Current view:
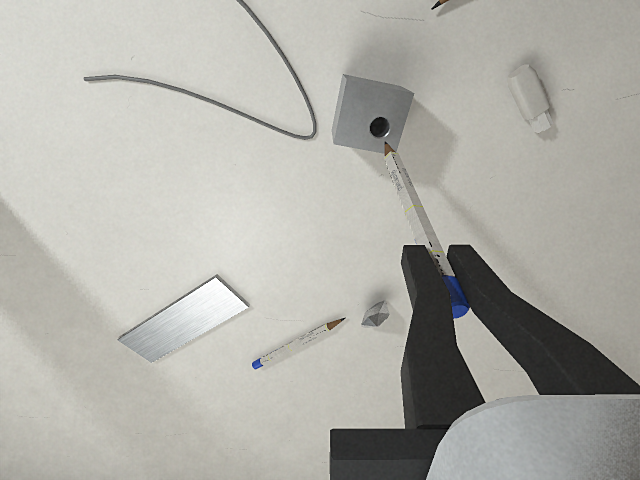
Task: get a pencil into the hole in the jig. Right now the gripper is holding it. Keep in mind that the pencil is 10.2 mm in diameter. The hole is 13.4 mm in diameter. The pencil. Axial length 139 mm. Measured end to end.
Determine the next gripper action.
Tilt the pencil's rear end 10.7° toward the top of the picture, pivoting on its leading end. Move the pencil 4 mm to the left and 9 mm toward the top of the picture. Then guide it straight in.

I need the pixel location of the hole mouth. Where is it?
(379,127)

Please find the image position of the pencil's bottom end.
(385,142)

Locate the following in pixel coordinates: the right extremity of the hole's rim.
(389,127)

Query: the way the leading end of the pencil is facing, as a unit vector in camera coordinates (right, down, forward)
[-0.04, -0.67, 0.74]

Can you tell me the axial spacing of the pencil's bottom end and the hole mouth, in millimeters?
4

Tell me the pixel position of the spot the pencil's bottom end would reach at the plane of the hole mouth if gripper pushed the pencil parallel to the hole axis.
(383,140)

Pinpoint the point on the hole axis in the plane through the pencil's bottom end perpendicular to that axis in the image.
(380,129)
